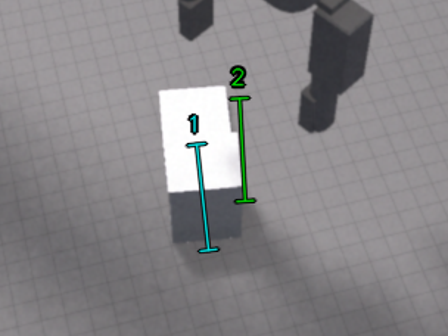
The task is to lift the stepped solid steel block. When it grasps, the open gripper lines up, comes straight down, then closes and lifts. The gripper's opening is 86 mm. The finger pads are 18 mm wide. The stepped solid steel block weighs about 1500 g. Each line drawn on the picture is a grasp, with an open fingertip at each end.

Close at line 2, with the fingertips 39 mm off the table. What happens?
A finger hits the stepped solid steel block on the way in.
